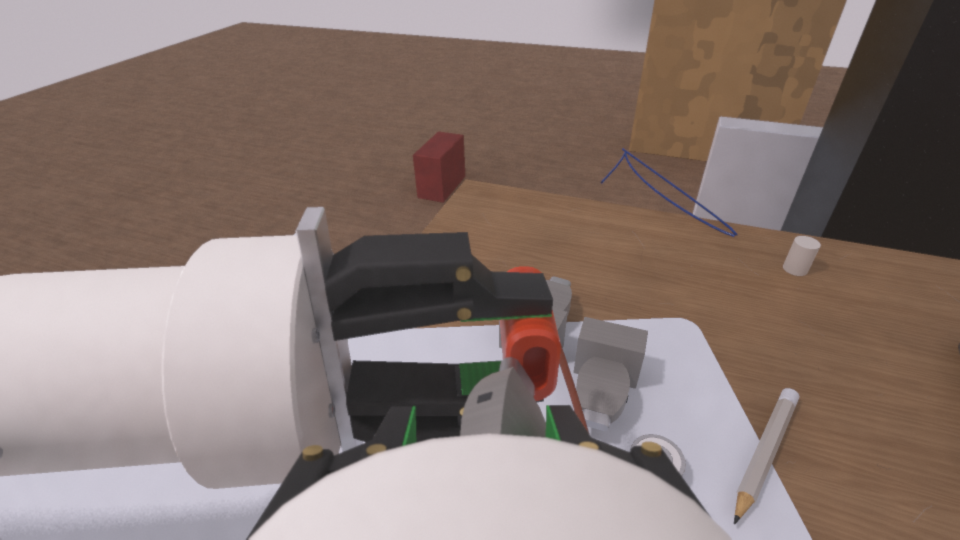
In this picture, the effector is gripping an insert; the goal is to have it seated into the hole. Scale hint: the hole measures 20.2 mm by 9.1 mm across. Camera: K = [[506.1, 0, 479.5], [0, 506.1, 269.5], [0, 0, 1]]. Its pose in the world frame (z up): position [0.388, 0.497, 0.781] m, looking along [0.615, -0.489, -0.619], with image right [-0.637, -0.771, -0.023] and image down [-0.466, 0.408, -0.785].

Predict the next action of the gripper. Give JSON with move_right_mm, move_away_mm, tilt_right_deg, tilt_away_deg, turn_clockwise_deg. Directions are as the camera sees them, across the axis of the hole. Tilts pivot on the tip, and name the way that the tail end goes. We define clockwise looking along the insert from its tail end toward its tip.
{"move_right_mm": 6.3, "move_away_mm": -0.6, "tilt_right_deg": 9, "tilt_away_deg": 2, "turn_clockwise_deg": 30}
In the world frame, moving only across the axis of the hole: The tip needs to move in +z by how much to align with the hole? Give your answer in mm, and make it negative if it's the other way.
1
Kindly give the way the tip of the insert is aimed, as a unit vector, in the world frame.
[0.67, -0.73, -0.13]
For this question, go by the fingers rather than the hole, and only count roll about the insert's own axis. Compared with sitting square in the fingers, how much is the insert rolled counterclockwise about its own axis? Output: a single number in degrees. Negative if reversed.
30
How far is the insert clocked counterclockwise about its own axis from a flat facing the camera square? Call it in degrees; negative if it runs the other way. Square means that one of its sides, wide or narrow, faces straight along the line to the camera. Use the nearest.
32
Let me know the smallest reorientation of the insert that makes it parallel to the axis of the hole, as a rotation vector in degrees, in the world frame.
[1, -1, 9]
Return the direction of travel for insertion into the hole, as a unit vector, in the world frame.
[0.78, -0.62, -0.12]
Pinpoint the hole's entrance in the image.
[535, 369]
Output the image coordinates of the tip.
[517, 375]
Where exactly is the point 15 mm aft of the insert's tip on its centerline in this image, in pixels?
[514, 407]
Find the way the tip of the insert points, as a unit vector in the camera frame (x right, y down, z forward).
[0.14, -0.51, 0.85]
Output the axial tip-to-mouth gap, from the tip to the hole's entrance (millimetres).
1
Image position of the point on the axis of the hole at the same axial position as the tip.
[536, 371]
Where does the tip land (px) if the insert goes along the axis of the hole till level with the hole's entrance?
[517, 372]
